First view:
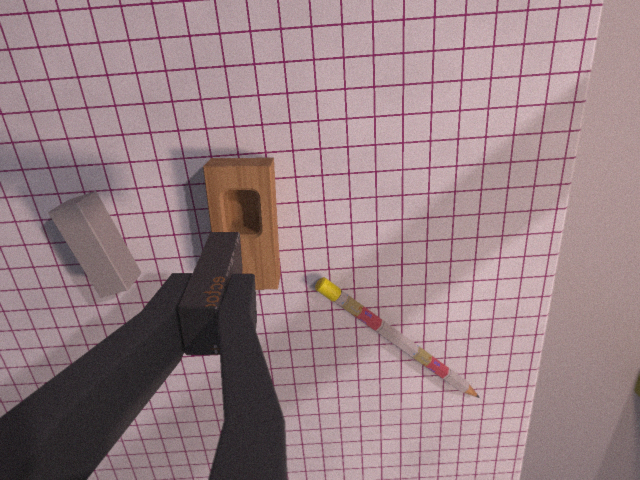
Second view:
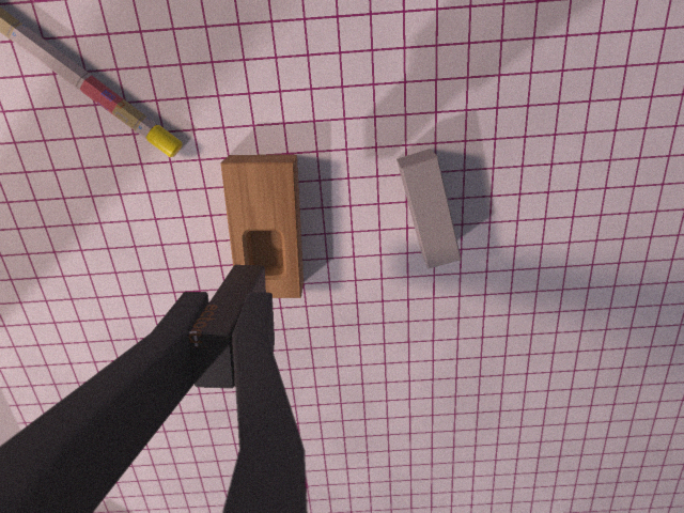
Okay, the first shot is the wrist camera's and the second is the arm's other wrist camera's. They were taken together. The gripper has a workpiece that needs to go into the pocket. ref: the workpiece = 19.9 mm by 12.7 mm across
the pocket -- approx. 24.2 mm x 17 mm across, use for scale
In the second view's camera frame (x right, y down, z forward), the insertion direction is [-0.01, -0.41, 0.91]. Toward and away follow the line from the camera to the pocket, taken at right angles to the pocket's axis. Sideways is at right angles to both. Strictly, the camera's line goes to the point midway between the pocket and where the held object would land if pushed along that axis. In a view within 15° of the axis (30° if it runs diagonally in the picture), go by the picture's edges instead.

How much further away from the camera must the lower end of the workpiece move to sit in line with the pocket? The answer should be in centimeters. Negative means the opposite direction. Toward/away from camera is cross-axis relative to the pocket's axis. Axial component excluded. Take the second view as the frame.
0.3

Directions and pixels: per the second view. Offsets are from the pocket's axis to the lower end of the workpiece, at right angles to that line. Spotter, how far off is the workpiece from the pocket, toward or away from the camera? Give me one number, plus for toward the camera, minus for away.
+3 mm

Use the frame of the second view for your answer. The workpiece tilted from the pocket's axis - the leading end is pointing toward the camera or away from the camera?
Away

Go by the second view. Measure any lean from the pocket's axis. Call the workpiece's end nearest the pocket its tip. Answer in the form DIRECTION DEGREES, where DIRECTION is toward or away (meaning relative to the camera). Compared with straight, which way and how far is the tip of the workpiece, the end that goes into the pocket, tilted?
away 2
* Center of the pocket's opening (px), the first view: [241, 213]
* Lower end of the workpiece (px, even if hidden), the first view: [226, 252]
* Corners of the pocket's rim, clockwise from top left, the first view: [222, 191], [256, 190], [259, 235], [226, 235]
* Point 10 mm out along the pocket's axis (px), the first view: [237, 221]
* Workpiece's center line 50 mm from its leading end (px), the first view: [202, 328]
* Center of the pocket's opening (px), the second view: [264, 254]
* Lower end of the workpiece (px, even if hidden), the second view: [250, 287]
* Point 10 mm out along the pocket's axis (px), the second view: [261, 263]
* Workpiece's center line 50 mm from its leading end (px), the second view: [213, 358]
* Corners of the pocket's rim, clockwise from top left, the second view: [244, 231], [280, 231], [283, 276], [249, 277]
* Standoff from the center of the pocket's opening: 3.8 cm
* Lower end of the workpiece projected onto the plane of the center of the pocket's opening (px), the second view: [264, 249]
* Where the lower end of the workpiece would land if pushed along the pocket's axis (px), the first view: [241, 219]
